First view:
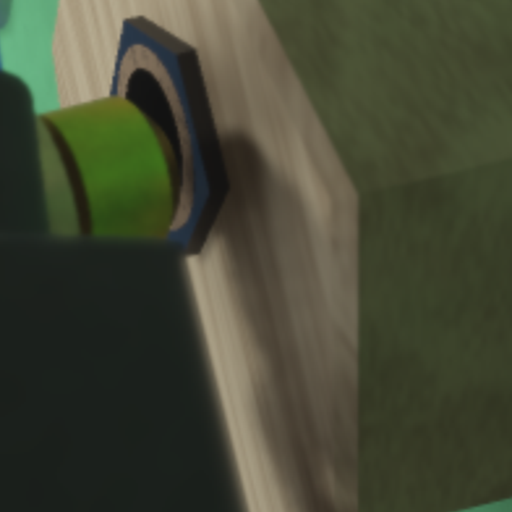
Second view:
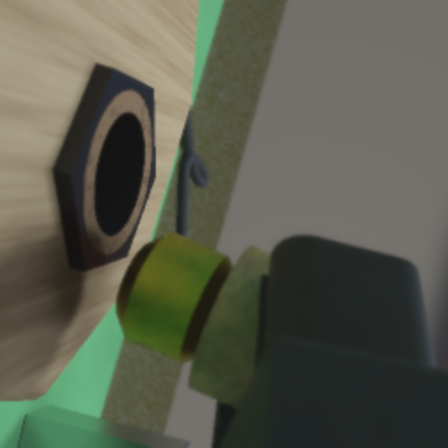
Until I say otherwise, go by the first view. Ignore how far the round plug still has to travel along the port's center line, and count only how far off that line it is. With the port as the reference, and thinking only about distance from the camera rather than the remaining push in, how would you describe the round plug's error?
Closer to the camera than the target
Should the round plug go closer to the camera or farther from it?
Farther
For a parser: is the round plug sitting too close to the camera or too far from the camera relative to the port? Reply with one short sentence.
It is too close to the camera.
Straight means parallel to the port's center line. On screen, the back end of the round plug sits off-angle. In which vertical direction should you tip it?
Up
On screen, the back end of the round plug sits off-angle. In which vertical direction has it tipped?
Down
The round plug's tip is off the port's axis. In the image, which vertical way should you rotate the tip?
Down
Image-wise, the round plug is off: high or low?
Low
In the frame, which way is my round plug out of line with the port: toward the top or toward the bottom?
bottom
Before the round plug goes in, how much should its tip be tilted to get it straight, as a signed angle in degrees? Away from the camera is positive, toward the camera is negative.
-8°
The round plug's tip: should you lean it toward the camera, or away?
toward
